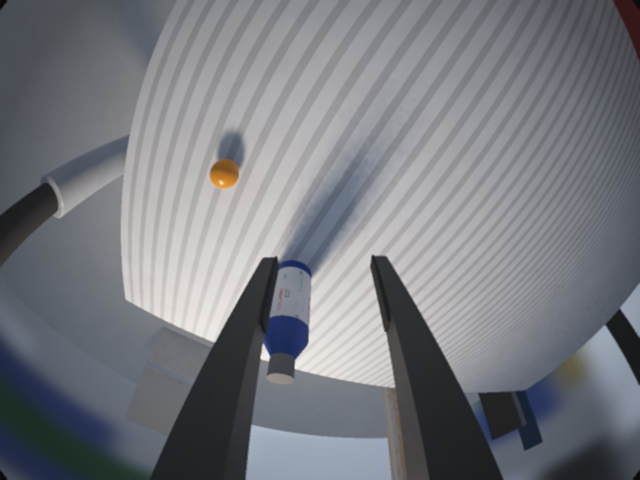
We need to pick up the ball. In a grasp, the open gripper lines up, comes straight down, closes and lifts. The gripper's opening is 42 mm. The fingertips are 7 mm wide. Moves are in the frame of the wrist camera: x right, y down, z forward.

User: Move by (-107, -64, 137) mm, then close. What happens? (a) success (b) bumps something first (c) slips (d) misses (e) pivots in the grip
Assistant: c

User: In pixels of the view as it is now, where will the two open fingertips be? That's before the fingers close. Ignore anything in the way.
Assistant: (206, 190) and (240, 188)

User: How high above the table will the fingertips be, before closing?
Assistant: 28 mm
